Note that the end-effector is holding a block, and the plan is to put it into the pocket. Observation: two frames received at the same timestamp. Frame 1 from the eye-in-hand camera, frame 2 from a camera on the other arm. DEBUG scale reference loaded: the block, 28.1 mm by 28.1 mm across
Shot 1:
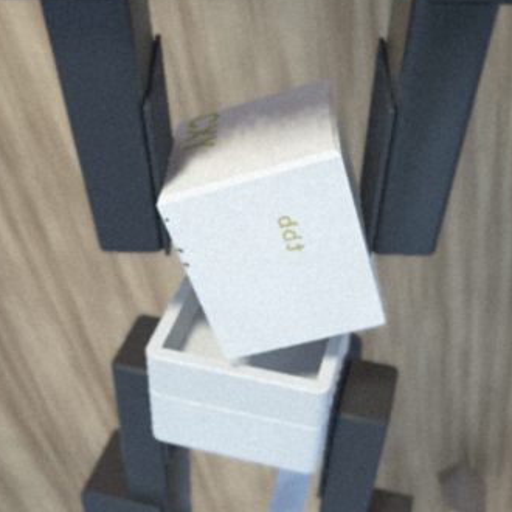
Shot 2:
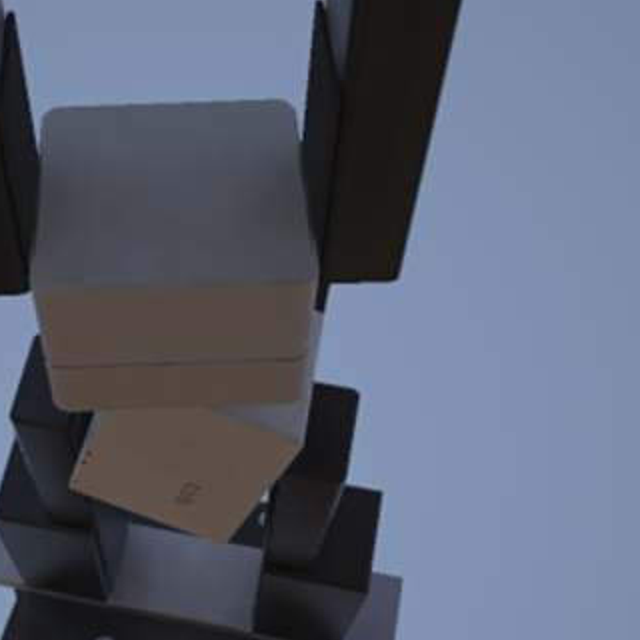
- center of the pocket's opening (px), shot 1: x=258, y=313
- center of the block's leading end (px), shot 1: x=303, y=297
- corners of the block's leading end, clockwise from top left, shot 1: x=238, y=273, x=367, y=241, x=380, y=324, x=232, y=359
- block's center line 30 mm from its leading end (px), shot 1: x=253, y=151
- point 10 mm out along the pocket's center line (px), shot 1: x=260, y=271
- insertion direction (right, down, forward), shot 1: [-0.06, 0.70, 0.71]
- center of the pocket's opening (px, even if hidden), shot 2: x=175, y=315
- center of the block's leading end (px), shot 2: x=232, y=340
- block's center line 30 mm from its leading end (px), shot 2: x=168, y=446
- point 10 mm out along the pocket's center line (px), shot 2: x=176, y=359
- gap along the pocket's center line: 6.5 mm
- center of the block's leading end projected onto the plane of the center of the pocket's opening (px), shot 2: x=233, y=311
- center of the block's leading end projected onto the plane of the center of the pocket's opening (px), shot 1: x=300, y=323
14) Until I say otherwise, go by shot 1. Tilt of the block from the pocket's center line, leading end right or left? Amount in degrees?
right, 20°
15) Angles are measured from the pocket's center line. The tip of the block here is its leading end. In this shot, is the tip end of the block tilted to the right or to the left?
It's tilted to the right.
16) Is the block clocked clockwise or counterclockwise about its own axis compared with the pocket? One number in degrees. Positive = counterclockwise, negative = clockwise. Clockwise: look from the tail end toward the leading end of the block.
14
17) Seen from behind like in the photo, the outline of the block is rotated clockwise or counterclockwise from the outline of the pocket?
counterclockwise
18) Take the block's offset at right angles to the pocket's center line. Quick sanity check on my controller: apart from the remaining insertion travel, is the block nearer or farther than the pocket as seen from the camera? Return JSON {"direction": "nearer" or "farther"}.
{"direction": "nearer"}
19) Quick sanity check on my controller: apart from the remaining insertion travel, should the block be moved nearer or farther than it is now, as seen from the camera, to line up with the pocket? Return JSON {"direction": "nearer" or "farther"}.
{"direction": "farther"}
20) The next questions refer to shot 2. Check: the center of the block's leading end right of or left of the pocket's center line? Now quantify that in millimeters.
right, 8.4 mm
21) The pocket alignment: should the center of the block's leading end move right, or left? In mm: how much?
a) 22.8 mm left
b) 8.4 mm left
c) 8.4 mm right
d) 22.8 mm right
b
